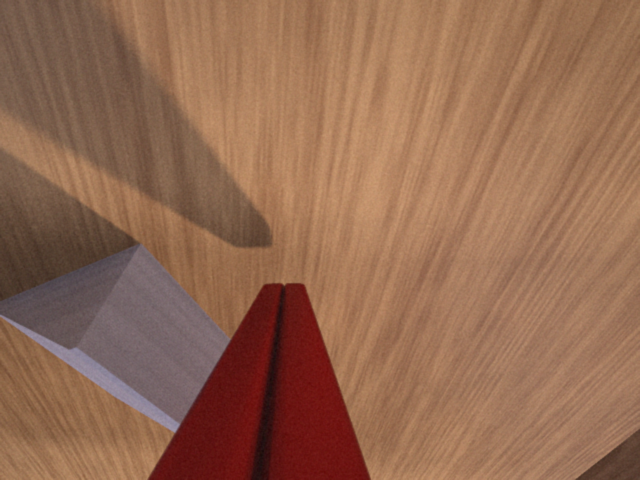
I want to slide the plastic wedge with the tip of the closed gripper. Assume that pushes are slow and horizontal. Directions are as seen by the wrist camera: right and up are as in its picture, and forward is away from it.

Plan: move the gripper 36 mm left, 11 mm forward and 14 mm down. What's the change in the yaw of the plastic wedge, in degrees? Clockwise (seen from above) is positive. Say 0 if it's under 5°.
0
